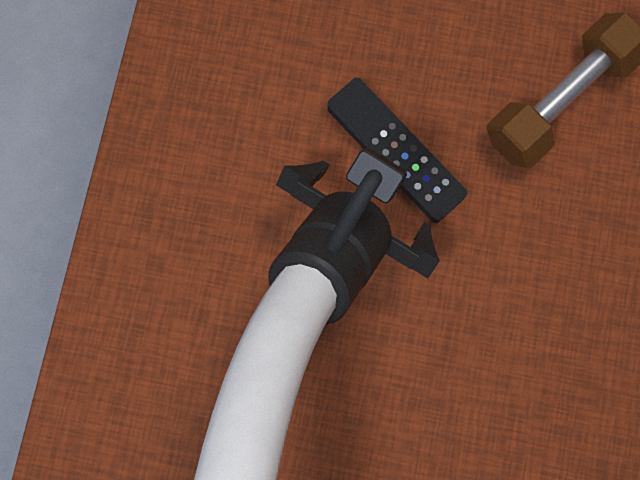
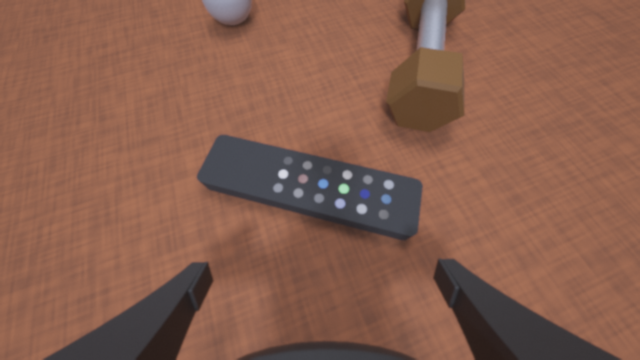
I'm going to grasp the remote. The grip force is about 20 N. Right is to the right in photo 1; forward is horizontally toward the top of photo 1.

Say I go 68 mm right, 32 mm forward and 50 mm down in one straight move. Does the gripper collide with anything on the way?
Yes.
